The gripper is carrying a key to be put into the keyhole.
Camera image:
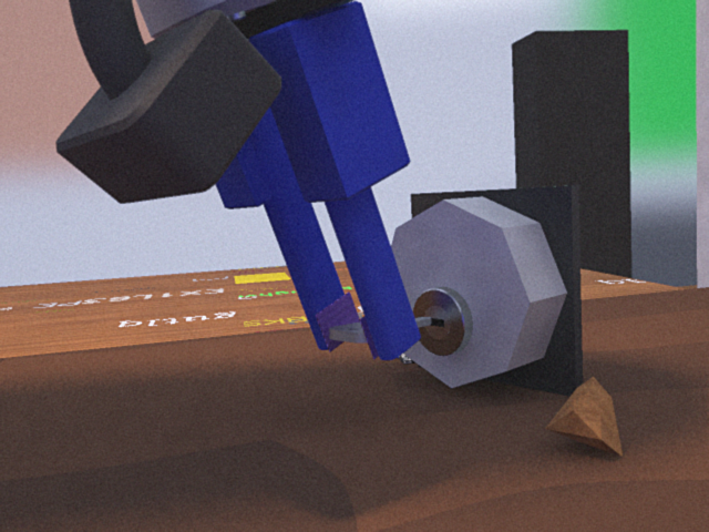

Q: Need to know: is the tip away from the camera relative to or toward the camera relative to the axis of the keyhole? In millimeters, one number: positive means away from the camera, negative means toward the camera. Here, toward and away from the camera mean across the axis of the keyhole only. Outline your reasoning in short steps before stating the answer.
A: Tip at (429, 320), keyhole at (436, 322)
Gap along the axis ≈ 1.1 mm
Pushed straight in, it lands at (431, 319)
Its miss has a component of 4.6 px away from the camera
Scale that way ≈ 2.09 px/mm
Offset = 4.6 / 2.09 = 2.2 mm
Answer: 2.2
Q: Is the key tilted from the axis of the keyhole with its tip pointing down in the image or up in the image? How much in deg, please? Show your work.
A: Tip at (429, 320)
30 mm back along its center line: (368, 331)
If it were straight, that would be at (369, 335)
The difference has a component of 3.8 px up in the image
At about 3.06 px/mm, that's 3.8 / 3.06 = 1.2 mm
Its rear end leans asin(1.2 / 30) = 2° that way, so its tip points down in the image
Answer: 2° down
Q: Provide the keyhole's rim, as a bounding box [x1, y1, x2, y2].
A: [429, 317, 444, 327]
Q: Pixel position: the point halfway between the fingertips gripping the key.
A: (367, 342)
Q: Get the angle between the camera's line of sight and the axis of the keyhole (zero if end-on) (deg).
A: 42
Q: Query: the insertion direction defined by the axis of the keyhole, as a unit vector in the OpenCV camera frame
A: [0.73, -0.11, 0.67]
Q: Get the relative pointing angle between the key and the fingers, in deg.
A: 68
